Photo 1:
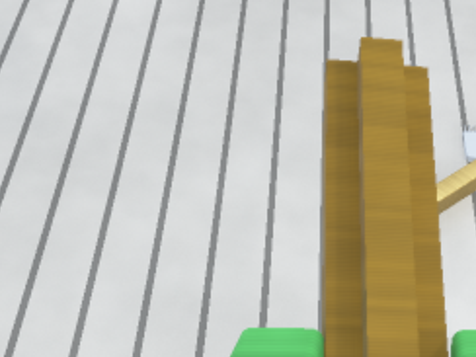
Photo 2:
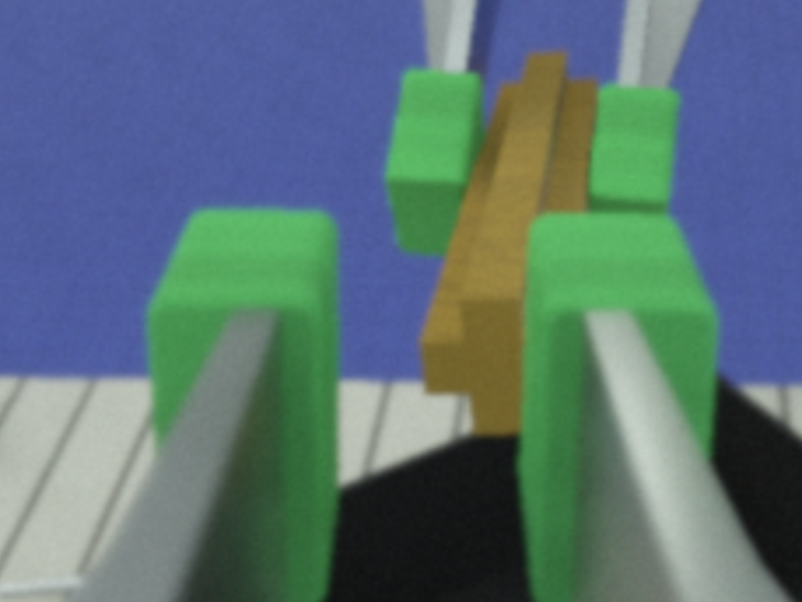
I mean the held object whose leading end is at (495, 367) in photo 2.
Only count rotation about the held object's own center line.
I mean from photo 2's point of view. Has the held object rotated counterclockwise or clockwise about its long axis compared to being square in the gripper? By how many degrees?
Counterclockwise, 8°
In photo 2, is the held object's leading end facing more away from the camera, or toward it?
Toward
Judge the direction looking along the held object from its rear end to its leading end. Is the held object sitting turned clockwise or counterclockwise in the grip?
Clockwise
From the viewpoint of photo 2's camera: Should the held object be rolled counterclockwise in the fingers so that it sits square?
No
